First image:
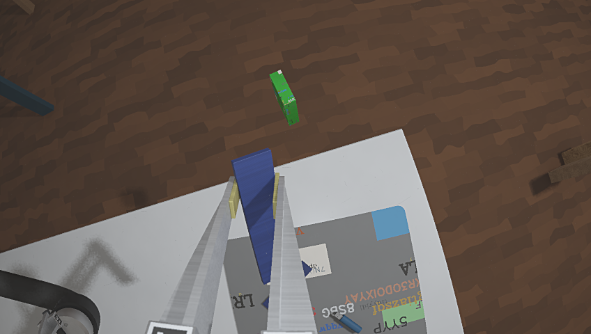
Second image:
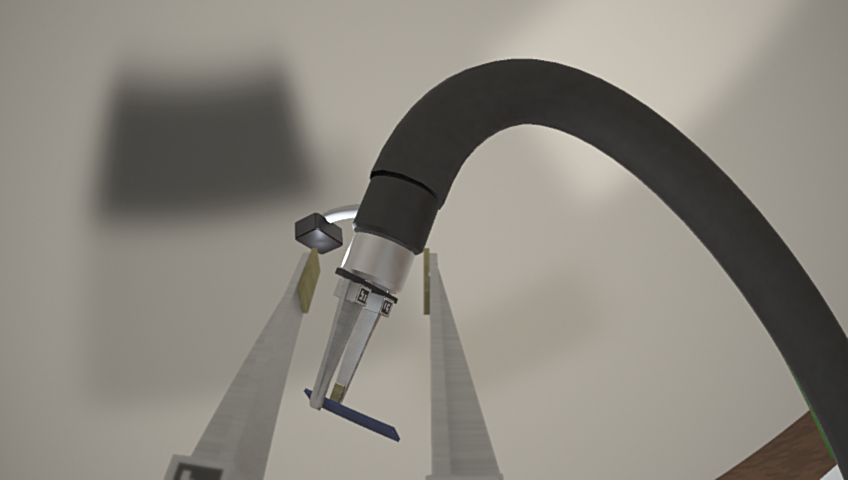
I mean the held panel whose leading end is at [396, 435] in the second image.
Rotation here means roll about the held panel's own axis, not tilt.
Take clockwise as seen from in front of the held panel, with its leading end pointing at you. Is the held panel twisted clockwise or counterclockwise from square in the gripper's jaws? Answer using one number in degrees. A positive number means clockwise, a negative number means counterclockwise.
29
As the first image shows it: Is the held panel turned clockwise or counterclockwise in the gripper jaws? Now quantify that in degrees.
29° counterclockwise
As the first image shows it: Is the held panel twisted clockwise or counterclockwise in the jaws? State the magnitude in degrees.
29° counterclockwise
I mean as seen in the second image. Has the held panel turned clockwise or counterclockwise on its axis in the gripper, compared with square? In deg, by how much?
29° clockwise
